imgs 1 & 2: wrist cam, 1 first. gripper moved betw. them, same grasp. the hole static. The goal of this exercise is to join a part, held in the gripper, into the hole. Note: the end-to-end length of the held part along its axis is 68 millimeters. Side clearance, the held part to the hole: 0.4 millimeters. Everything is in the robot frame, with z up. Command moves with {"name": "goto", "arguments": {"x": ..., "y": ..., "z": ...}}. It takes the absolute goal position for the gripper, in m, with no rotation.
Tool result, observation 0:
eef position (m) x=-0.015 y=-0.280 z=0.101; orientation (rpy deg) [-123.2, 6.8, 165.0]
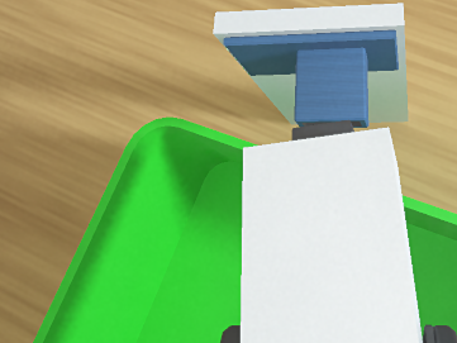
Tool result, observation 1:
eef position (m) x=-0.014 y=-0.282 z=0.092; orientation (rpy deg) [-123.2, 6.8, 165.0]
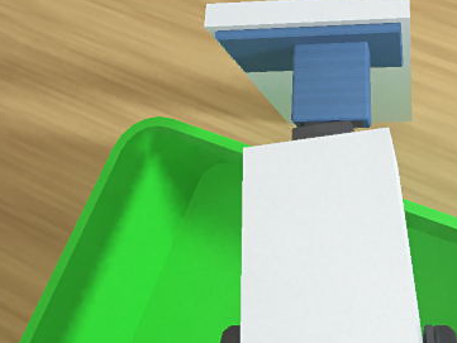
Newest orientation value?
[-123.2, 6.8, 165.0]
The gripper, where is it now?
x=-0.014 y=-0.282 z=0.092
